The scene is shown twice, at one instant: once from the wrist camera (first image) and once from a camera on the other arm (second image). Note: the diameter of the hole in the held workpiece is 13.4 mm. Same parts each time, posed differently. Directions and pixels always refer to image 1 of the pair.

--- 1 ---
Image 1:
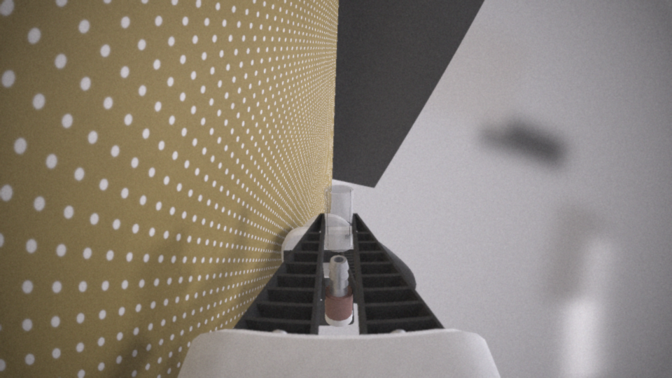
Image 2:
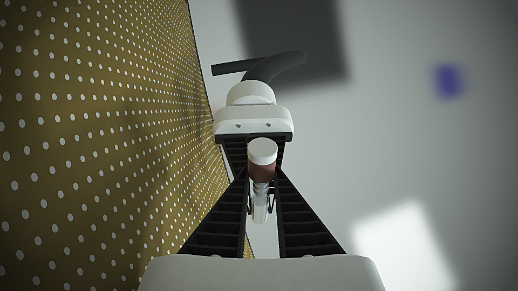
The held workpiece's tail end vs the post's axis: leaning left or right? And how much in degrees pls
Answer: 0.0 deg

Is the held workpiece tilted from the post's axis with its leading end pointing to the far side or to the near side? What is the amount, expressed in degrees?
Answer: 0.0 deg

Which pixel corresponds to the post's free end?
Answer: (338, 259)

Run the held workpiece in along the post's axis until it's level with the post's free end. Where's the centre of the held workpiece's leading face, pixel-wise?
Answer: (338, 259)

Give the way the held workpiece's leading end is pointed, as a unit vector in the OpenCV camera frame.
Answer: [0.00, 0.94, 0.34]

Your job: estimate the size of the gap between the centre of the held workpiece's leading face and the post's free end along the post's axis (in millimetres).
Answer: 11

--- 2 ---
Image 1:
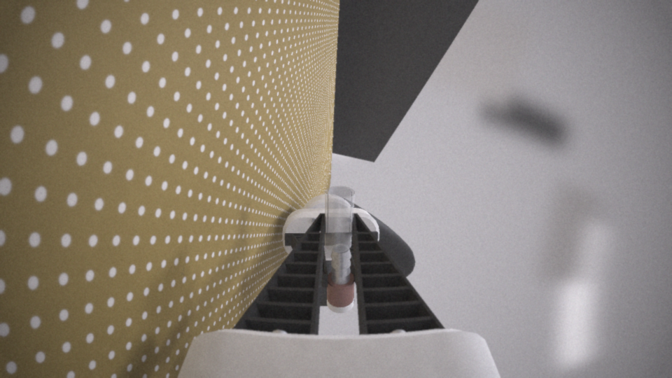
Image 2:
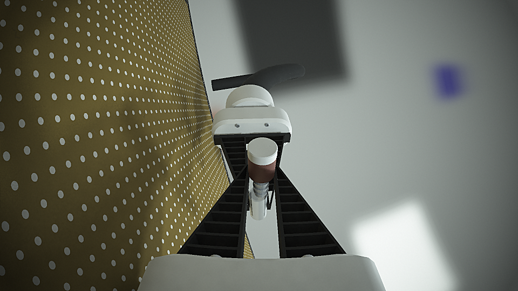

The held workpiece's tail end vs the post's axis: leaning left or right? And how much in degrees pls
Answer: 1.7 deg right

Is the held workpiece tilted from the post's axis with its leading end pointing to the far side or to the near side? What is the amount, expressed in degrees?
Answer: 0.1 deg to the far side

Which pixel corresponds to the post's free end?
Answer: (341, 248)

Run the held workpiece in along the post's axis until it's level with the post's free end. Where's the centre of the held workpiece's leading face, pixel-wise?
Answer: (337, 249)

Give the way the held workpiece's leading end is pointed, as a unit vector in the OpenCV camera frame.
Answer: [-0.04, 0.90, 0.43]

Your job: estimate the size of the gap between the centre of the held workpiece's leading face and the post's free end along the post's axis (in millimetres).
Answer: 4

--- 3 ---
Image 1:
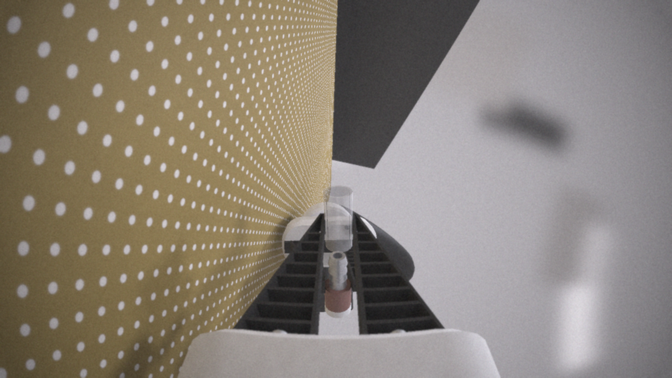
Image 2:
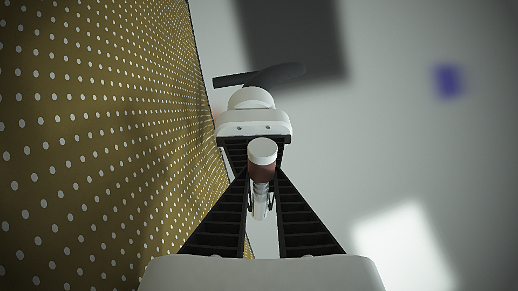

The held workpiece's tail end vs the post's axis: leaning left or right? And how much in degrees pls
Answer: 0.9 deg left

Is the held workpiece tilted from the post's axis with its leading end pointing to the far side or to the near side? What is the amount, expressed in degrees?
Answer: 0.6 deg to the far side

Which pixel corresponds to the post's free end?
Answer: (337, 255)

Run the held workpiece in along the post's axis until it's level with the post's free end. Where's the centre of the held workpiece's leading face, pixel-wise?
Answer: (339, 259)

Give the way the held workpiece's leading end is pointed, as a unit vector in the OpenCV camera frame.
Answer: [0.02, 0.91, 0.42]

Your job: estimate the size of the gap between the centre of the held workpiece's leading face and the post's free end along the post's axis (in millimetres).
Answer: 12

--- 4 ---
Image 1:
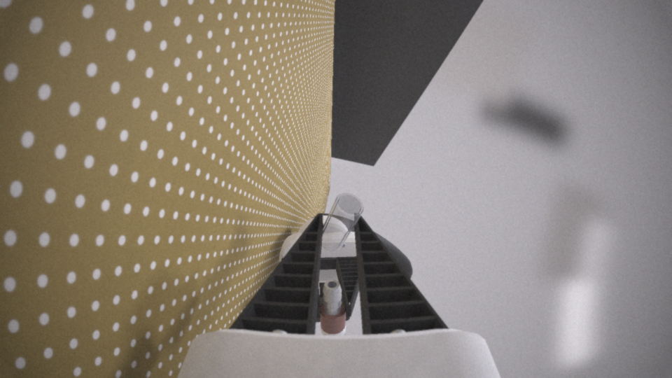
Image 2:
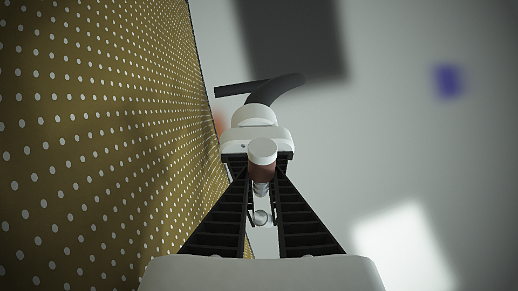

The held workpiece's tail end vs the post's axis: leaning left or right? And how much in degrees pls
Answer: 17.0 deg right

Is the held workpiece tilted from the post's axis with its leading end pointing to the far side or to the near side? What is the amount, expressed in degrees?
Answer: 20.7 deg to the far side

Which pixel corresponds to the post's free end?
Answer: (332, 284)

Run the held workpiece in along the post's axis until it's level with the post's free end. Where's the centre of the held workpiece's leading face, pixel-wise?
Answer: (331, 275)

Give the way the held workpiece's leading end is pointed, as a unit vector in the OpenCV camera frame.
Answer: [-0.30, 0.67, 0.68]

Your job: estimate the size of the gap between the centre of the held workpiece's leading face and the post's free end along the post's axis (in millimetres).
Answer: 31
